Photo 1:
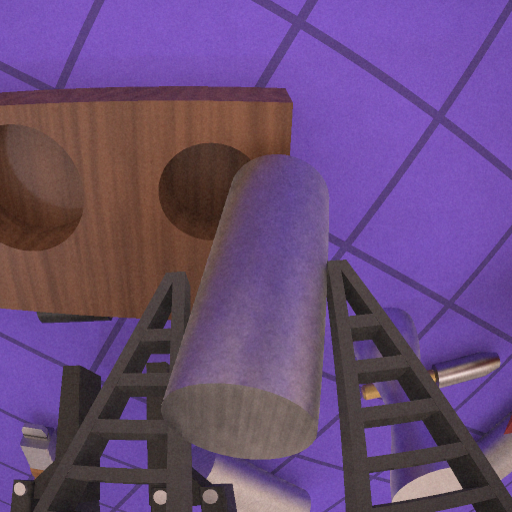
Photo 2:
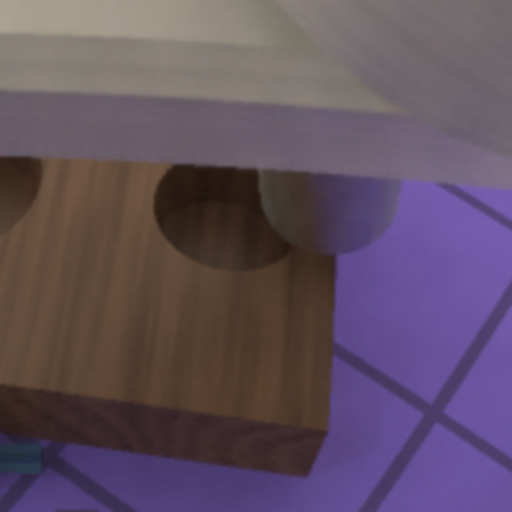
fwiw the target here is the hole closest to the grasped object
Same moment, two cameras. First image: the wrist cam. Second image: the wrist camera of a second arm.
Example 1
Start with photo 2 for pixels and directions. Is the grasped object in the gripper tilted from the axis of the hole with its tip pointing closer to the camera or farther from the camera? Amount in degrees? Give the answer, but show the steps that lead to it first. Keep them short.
If it were straight, the grasped object would be seen about 41° from end-on
It's seen about 30° from end-on
Its back end leans 41 - 30 = 11° closer to the camera, so its tip points farther from the camera
Answer: Farther, 11 degrees
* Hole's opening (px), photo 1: [211, 193]
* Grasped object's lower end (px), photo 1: [279, 197]
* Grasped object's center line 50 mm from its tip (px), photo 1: [249, 370]
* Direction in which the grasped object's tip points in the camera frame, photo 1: [0.21, -0.60, 0.77]
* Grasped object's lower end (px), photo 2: [330, 192]
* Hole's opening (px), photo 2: [229, 208]
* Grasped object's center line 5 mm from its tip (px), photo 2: [330, 178]
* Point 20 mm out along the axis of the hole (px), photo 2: [244, 132]
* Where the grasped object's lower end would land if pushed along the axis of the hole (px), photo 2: [323, 213]
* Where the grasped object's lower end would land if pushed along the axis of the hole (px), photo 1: [277, 188]
